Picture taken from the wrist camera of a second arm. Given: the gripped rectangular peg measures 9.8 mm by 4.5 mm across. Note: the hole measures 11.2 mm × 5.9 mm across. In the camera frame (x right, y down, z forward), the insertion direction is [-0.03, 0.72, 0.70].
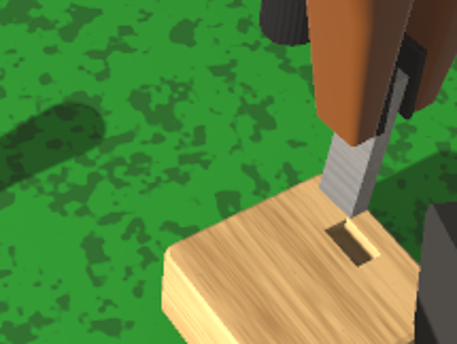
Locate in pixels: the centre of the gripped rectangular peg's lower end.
(342, 199)
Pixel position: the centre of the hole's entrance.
(352, 242)
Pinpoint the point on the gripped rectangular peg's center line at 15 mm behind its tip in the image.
(358, 147)
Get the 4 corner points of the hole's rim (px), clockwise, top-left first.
(324, 229), (346, 218), (380, 254), (357, 266)
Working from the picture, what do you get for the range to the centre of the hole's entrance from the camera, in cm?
32.1 cm
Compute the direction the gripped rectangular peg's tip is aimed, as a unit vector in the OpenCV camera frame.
[-0.12, 0.75, 0.65]
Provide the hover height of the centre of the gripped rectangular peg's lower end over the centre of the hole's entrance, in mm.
10.5 mm
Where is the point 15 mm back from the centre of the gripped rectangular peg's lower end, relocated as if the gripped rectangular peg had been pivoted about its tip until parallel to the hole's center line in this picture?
(351, 150)
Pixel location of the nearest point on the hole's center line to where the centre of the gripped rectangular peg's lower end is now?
(358, 209)
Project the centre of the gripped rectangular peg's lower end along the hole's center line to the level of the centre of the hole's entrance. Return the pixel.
(336, 231)
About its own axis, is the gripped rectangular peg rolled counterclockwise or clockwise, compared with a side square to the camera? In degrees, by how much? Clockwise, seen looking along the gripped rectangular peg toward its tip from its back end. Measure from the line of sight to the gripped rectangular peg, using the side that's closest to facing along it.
clockwise, 35.8°
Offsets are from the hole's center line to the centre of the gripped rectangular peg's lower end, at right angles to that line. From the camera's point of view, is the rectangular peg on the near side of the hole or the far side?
The far side.
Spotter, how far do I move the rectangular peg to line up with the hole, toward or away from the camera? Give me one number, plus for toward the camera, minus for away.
+1.8 mm
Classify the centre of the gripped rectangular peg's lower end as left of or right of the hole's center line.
left
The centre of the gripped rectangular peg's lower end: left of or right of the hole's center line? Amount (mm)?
left, 3.6 mm
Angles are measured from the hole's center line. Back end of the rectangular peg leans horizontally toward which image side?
Right
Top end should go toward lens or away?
toward
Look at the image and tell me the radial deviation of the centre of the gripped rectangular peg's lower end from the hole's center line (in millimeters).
4.1 mm
